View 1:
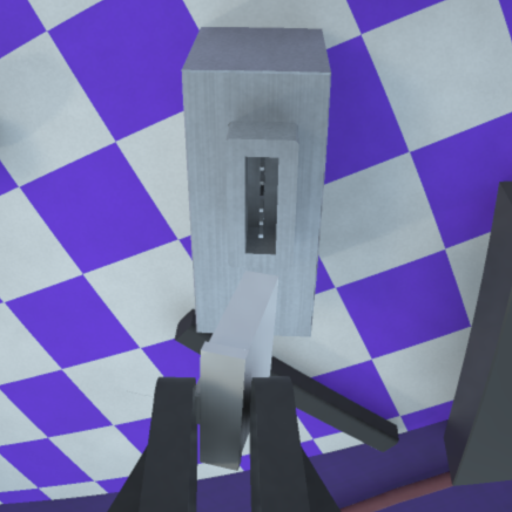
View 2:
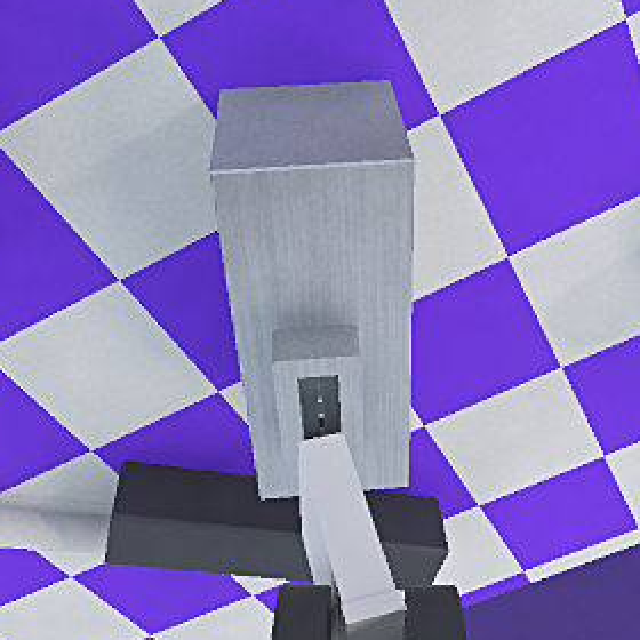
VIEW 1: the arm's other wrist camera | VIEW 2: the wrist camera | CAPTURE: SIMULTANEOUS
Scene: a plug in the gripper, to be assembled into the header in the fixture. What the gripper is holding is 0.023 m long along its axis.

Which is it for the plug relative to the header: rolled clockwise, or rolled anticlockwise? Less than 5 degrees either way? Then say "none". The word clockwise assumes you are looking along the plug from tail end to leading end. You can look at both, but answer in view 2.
none
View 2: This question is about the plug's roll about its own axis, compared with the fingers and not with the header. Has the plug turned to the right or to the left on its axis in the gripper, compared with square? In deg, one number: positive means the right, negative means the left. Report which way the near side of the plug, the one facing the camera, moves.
1.6
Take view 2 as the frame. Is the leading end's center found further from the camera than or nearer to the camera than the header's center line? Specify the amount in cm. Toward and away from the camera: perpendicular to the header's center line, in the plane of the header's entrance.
nearer, 1.0 cm
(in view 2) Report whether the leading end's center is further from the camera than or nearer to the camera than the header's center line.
nearer
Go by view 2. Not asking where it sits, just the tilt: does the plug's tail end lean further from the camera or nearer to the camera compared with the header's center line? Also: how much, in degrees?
further, 7.7 degrees
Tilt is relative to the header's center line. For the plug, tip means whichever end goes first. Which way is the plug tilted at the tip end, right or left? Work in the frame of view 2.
Left
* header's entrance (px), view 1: (261, 208)
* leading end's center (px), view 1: (258, 324)
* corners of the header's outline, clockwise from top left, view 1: (244, 156), (278, 157), (275, 254), (245, 253)
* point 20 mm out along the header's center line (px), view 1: (256, 276)
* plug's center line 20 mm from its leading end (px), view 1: (226, 402)
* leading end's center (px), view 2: (320, 486)
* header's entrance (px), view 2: (322, 429)
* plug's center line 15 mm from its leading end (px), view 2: (352, 595)
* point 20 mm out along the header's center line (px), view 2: (329, 535)
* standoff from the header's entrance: 2.0 cm
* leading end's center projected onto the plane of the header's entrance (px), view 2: (314, 378)
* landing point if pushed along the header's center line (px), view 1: (263, 253)
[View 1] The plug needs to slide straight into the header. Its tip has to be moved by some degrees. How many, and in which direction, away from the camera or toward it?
7.4 degrees, toward the camera.
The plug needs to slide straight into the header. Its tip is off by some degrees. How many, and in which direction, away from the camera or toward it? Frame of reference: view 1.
7.4 degrees, away from the camera.
